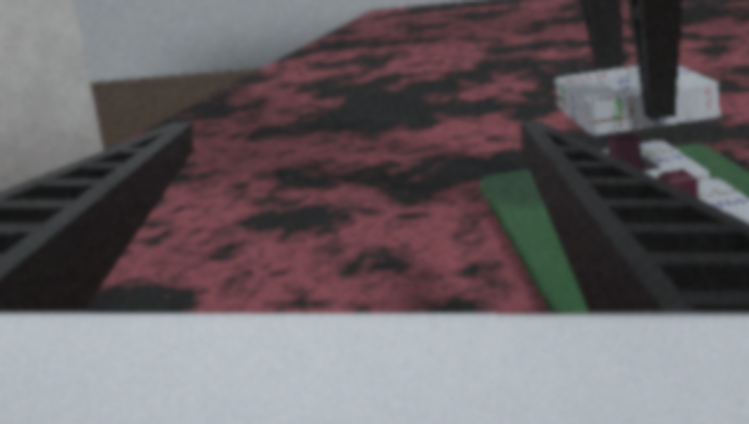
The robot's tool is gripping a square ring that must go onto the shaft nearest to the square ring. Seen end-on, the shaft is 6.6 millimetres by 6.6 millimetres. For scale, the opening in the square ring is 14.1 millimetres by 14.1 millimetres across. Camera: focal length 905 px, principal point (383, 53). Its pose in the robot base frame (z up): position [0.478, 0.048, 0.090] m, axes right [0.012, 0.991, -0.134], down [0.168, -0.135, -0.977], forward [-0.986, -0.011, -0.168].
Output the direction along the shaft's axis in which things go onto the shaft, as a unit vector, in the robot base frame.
[0.00, 0.00, -1.00]

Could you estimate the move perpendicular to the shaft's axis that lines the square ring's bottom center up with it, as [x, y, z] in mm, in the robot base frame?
[-1.1, -3.2, 0.0]

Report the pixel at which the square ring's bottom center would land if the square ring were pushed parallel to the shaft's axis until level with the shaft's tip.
(636, 132)

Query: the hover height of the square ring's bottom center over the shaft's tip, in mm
5.6

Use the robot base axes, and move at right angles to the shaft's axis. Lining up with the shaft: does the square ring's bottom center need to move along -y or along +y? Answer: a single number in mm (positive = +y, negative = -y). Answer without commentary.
-3.2

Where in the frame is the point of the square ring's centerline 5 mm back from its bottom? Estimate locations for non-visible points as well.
(632, 93)

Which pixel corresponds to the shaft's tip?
(623, 133)

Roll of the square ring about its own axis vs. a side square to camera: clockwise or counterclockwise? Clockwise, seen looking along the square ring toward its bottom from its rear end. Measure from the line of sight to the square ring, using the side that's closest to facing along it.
Counterclockwise

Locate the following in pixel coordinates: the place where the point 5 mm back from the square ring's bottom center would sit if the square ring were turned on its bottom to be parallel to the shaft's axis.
(632, 93)

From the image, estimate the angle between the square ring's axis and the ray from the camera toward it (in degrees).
75

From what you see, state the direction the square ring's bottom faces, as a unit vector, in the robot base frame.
[0.00, 0.00, -1.00]

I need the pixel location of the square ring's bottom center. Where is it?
(634, 111)

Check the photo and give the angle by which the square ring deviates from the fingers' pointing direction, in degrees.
0

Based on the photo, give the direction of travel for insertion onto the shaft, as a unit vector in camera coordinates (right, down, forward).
[0.13, 0.98, 0.17]

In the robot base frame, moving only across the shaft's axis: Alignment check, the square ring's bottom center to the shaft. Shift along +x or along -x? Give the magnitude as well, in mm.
1.1 mm -x
